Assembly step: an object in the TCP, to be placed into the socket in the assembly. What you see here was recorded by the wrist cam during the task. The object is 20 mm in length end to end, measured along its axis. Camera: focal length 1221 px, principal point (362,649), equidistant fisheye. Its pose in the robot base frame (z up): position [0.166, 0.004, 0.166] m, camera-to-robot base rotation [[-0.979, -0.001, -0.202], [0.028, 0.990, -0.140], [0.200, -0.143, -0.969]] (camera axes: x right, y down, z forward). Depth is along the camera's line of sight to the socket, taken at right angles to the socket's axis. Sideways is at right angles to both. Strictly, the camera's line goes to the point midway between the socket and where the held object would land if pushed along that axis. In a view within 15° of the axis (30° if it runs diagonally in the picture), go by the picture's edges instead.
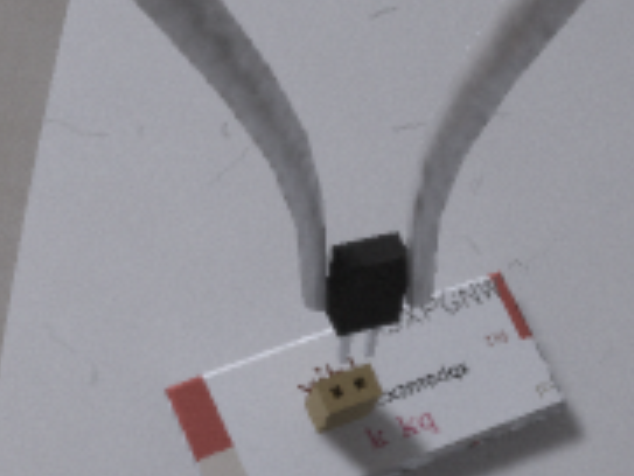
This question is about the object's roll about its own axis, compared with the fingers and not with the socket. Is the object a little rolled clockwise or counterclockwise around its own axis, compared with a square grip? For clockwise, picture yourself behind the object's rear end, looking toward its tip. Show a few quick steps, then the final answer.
Across its tip, its midline runs from (338,361) to (372,353)
Square in the fingers, that would run from (337,356) to (373,357)
So it's rolled about 19° counterclockwise
=> counterclockwise
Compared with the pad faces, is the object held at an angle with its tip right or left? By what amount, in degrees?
7° left
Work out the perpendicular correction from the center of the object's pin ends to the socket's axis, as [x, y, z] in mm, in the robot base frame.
[-1.7, -0.7, 0.0]
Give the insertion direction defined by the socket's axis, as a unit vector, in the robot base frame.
[0.00, 0.00, -1.00]
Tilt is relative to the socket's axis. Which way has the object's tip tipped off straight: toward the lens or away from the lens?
Toward the lens, by 12°.
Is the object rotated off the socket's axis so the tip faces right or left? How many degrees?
12° right
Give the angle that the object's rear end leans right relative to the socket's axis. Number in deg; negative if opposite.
-12
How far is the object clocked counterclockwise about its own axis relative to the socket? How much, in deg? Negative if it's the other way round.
-5
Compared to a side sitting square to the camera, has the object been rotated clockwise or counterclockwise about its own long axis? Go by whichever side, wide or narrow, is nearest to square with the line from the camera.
counterclockwise
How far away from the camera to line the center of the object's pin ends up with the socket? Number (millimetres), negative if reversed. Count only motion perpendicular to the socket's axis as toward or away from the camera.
1.4
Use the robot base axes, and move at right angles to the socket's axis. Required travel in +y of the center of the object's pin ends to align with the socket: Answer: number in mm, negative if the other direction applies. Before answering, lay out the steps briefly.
Move right ≈ 1.2 mm, along [-0.89, 0.47, 0.00]
Move away from the camera ≈ 1.4 mm, along [-0.47, -0.89, 0.00]
y: 1.2 × 0.47 + 1.4 × -0.89 = -0.7 mm
=> -0.7
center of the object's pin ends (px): (355,357)
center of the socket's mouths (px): (349,387)
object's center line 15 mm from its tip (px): (368,279)
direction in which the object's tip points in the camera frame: [-0.10, 0.40, 0.91]
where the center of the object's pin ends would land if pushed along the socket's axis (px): (337,391)
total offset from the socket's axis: 1.8 mm
